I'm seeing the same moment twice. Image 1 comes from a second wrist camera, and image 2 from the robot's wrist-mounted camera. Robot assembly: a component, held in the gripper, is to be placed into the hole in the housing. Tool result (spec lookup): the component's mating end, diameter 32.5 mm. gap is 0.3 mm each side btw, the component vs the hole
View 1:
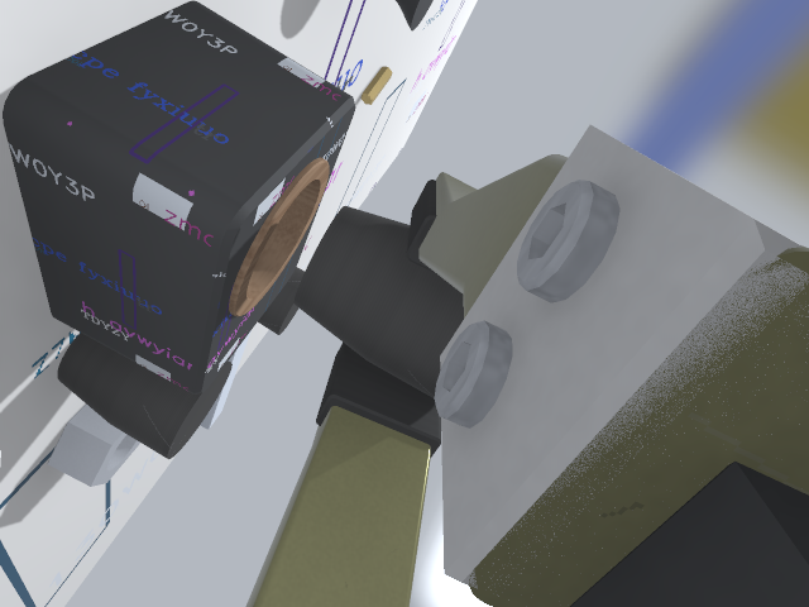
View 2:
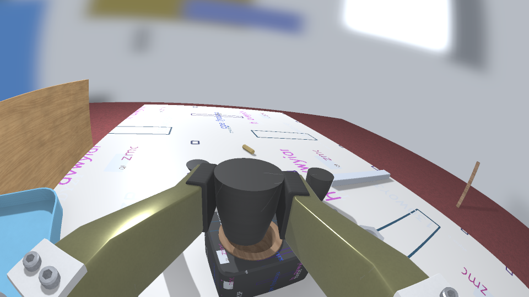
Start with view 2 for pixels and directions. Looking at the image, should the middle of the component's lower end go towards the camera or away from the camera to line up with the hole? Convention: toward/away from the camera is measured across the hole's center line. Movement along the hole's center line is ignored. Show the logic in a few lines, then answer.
View 2: leading end at (244, 230), hole at (251, 233)
View 1: leading end at (320, 255), hole at (285, 240)
Let g be the gap along the axis, d the offset away from view 2's camera, and s the offset to the right in view 2
s ≈ -4.3 mm
In view 2 it looks 1.2 mm out along the axis: 0.69 g + 0.72 d + 0.02 s = 1.2
In view 1 it looks 8.3 mm out along the axis: 0.98 g + 0.17 d + 0.07 s = 8.3
Solving: g = 10.2 mm, d = -7.9 mm
So: Away
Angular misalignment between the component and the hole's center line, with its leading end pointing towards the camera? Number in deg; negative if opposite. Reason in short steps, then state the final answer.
If it were straight, the component would be seen about 44° from end-on
It's seen about 45° from end-on
Its tail end leans 45 - 44 = 1° away from the camera, so its leading end points towards the camera
So: 1
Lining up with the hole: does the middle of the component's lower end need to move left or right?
Right
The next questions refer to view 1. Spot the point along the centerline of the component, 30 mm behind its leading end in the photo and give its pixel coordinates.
(439, 316)
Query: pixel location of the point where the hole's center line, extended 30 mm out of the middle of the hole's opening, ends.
(393, 303)
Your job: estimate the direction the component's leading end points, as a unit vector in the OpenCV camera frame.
[-0.89, -0.46, -0.08]
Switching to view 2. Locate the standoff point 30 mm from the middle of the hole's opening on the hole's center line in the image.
(257, 198)
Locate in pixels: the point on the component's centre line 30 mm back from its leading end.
(247, 188)
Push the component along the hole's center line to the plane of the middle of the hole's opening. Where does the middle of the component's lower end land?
(242, 241)
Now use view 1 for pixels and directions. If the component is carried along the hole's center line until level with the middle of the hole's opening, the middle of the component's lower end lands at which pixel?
(281, 232)
